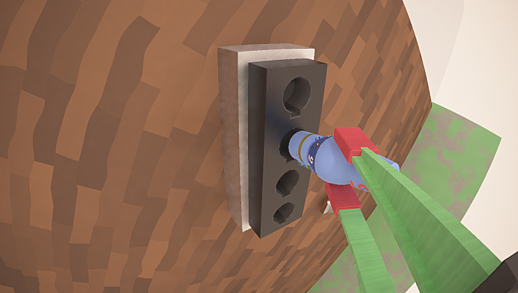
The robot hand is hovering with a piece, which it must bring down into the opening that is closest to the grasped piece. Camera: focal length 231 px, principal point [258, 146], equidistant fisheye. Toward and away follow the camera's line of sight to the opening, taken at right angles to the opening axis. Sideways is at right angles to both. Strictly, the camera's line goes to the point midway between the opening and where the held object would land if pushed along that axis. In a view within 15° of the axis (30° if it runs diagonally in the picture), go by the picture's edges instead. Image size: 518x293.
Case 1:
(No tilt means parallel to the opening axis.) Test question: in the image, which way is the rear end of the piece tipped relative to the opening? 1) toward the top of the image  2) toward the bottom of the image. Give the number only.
1
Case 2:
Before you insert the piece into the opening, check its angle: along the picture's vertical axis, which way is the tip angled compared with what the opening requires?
Down
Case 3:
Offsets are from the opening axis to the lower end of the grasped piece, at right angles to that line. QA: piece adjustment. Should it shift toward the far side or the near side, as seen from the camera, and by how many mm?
Near side, 4 mm
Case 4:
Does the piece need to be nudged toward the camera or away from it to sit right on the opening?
Toward it
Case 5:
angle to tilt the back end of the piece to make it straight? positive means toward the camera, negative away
-12°
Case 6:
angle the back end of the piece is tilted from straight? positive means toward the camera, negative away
+12°
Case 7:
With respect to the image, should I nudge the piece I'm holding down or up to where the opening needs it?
down
